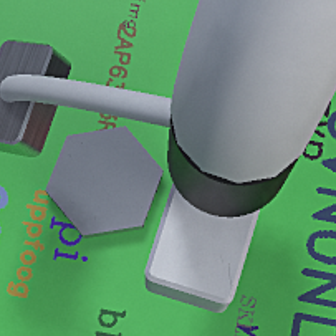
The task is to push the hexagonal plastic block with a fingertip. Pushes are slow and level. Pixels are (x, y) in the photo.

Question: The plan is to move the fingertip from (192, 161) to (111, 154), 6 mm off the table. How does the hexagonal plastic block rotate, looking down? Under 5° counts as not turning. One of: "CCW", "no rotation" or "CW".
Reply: CCW
